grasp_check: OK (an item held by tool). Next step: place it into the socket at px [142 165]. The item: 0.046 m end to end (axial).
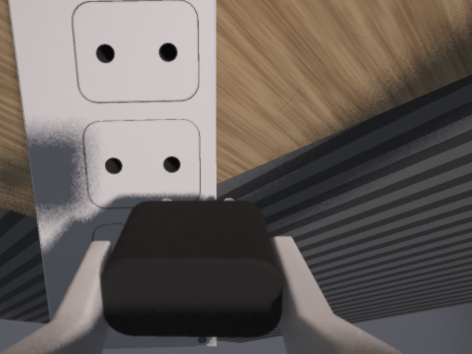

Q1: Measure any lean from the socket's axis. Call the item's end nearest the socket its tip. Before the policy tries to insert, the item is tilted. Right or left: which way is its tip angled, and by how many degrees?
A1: Right, 4 degrees

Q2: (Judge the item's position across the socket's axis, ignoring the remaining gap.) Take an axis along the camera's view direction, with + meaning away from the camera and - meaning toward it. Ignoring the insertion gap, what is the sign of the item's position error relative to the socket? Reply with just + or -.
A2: +

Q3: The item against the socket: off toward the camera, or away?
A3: away

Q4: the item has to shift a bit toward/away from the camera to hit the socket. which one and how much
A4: toward, 7.2 mm

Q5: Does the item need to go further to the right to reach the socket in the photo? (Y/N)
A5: N

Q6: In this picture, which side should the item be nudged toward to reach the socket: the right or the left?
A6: It should be nudged toward the left.

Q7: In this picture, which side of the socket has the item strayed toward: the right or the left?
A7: It has strayed toward the right.
